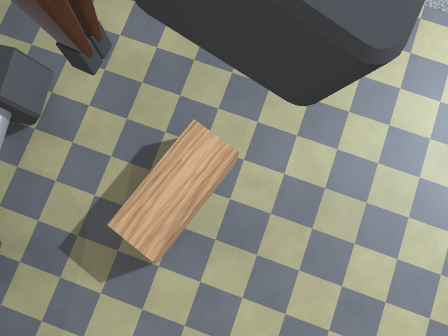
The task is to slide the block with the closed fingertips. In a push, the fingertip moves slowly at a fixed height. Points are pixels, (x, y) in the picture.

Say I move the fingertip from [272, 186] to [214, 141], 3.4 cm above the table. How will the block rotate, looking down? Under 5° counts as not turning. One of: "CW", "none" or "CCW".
CCW
